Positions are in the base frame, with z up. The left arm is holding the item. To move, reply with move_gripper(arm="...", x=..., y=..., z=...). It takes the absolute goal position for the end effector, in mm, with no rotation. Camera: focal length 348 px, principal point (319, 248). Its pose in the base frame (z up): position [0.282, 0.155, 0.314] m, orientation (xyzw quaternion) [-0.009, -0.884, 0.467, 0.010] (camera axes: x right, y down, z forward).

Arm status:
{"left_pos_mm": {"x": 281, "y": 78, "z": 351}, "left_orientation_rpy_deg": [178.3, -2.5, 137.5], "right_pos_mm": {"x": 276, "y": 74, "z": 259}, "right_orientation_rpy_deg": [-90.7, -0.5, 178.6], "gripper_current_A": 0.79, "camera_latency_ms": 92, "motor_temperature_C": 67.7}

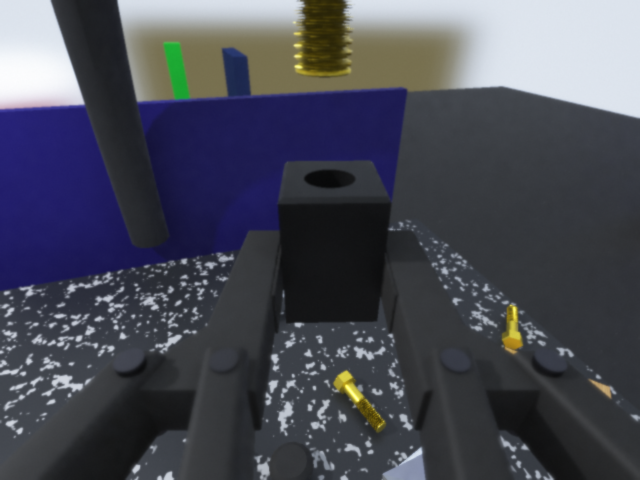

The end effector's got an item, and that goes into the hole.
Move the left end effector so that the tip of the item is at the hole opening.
move_gripper(arm="left", x=279, y=78, z=328)
